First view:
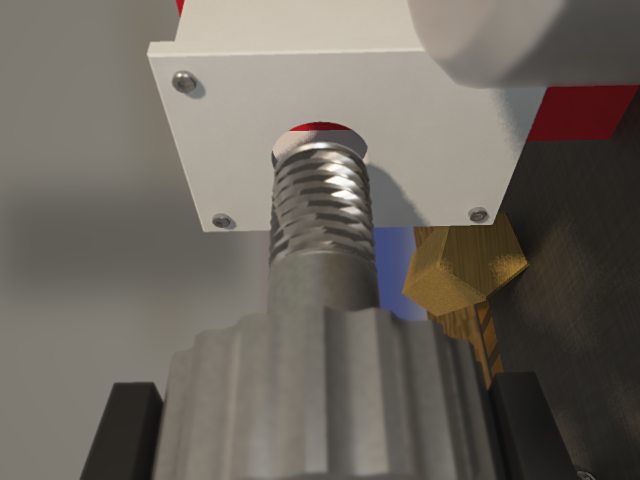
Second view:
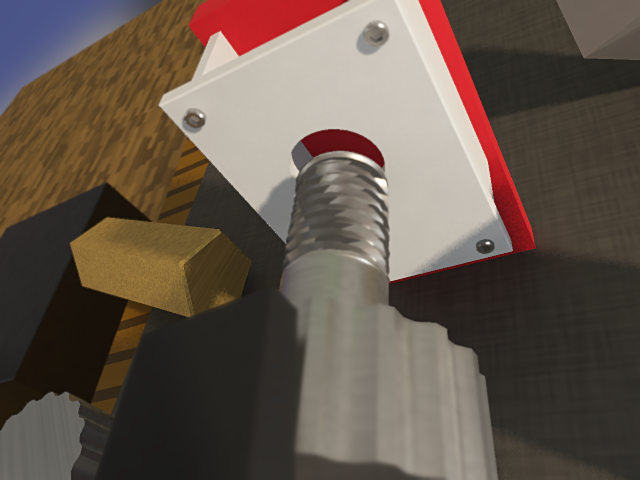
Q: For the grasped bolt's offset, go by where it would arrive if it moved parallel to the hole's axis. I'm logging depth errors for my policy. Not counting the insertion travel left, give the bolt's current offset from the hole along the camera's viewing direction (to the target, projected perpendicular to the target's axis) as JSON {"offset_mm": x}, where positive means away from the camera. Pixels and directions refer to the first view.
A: {"offset_mm": -1.9}
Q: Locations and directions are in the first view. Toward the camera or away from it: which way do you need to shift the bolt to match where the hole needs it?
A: Away
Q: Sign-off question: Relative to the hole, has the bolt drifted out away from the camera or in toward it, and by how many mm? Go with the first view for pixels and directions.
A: In toward the camera, 1.9 mm
